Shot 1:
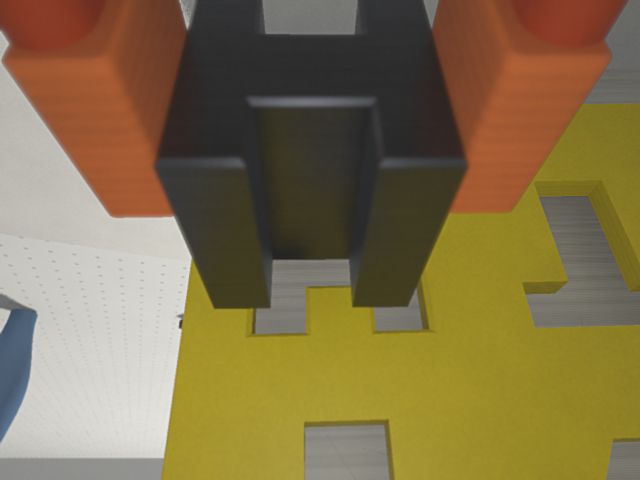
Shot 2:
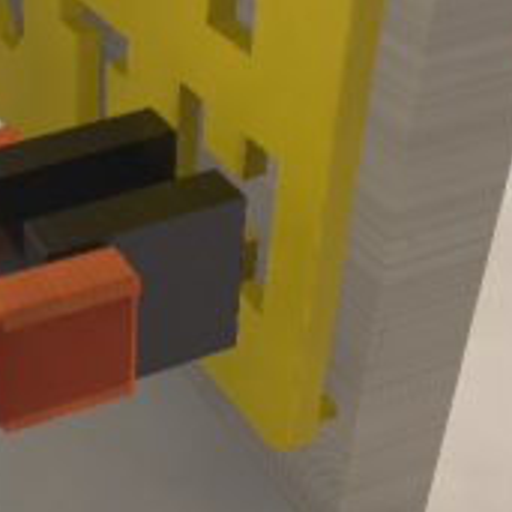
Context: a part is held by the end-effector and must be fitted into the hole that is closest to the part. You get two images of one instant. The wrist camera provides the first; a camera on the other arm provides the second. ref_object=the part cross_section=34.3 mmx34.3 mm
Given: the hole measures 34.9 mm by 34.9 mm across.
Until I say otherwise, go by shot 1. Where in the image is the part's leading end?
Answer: [310, 230]
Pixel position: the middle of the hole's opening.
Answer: [336, 251]
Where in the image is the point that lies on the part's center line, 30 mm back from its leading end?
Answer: [311, 111]
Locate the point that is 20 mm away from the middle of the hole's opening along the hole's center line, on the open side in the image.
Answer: [341, 195]
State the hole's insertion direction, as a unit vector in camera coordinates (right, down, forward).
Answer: [-0.01, 0.52, 0.85]
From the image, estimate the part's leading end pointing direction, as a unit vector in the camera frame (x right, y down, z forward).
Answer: [-0.02, 0.55, 0.84]
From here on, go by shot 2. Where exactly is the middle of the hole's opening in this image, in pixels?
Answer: [215, 196]
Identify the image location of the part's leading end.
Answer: [195, 223]
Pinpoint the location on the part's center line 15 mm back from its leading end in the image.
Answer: [124, 244]
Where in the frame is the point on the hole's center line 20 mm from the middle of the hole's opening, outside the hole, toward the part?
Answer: [124, 221]
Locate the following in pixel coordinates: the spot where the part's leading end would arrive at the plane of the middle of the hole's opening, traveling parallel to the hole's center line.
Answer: [230, 213]
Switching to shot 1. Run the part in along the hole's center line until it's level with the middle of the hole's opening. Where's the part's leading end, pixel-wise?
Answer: [311, 249]
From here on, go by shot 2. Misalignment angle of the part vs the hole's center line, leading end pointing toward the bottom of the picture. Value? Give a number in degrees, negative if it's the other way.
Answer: -1.0
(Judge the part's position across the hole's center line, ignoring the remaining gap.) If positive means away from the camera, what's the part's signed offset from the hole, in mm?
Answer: -3.9 mm
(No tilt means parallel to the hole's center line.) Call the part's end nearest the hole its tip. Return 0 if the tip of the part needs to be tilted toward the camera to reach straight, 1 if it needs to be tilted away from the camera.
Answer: 1
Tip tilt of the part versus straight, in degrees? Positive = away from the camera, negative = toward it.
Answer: -1.9°
